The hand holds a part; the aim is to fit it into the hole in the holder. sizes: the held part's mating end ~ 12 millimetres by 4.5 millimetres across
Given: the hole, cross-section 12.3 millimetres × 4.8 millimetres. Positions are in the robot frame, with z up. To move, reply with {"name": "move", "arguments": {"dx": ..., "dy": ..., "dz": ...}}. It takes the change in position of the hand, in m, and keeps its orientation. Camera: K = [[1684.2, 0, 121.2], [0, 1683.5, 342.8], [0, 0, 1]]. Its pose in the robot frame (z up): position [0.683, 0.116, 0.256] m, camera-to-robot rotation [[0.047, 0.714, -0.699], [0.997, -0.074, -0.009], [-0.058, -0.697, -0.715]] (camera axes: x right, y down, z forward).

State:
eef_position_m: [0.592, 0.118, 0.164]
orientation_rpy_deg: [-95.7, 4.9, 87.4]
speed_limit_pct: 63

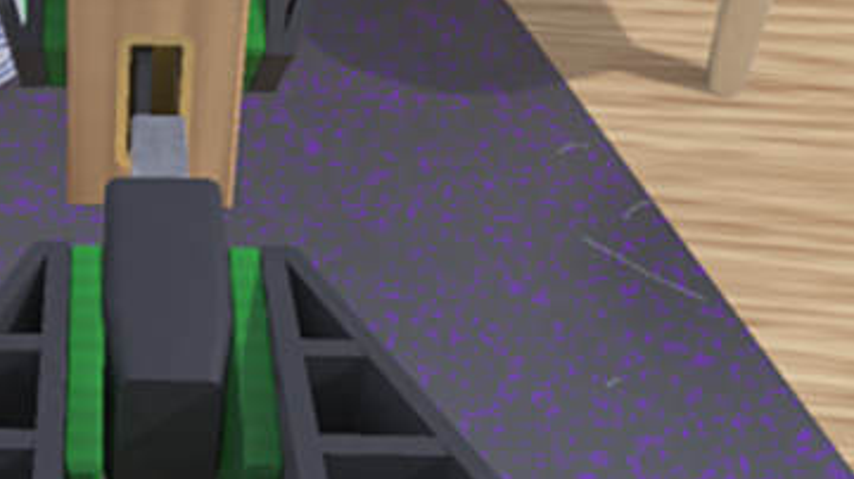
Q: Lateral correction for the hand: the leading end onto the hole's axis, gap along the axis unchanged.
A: {"name": "move", "arguments": {"dx": 0.000, "dy": 0.000, "dz": 0.000}}
